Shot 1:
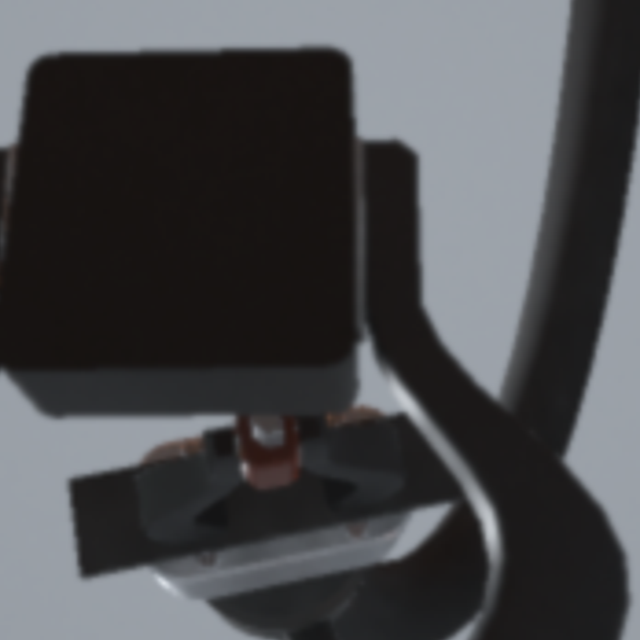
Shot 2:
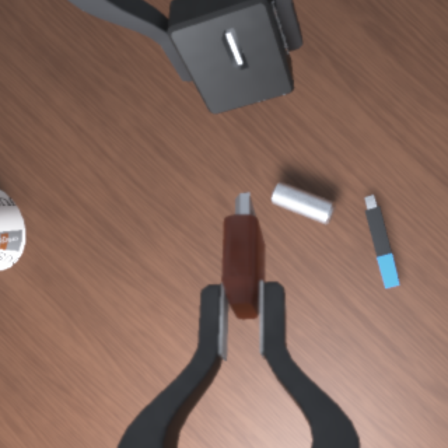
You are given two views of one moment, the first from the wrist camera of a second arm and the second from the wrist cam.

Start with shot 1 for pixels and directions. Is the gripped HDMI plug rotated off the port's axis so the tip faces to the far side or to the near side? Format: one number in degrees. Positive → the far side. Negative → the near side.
-5
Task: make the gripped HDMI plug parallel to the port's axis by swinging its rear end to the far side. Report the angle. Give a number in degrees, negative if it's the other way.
-5
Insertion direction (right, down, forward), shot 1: [-0.03, -0.43, -0.90]
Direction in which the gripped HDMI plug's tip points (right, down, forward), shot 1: [0.04, -0.37, -0.93]
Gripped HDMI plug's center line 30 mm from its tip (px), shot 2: [244, 297]
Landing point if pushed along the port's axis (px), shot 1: [212, 227]
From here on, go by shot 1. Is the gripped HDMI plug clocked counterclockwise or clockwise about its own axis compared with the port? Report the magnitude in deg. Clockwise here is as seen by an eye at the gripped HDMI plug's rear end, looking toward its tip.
Clockwise, 11°
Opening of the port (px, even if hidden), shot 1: [216, 304]
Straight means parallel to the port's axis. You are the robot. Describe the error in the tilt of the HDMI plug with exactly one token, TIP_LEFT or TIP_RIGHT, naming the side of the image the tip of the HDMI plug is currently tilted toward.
TIP_RIGHT
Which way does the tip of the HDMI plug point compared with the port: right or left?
Right
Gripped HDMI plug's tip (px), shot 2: [246, 206]
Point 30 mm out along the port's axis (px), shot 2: [235, 112]
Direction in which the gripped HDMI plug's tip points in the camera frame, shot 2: [-0.03, -0.93, 0.36]
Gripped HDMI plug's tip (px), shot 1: [261, 392]
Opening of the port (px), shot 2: [234, 50]
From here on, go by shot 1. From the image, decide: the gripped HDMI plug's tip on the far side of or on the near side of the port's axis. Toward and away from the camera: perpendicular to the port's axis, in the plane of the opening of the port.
Far side
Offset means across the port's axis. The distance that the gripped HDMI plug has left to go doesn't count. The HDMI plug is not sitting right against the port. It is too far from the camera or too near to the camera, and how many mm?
Too far from the camera, by 9.3 mm.
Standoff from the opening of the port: 59.3 mm
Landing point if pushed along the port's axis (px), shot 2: [242, 75]
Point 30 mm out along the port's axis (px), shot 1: [245, 391]
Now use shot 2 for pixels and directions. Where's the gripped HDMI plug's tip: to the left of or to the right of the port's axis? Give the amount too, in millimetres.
Right, 2.5 mm
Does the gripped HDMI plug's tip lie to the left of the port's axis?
No
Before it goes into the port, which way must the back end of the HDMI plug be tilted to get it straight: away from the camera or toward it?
The back end must be tilted 5° toward the camera.
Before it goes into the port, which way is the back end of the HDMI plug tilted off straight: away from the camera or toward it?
The back end is tilted 5° away from the camera.
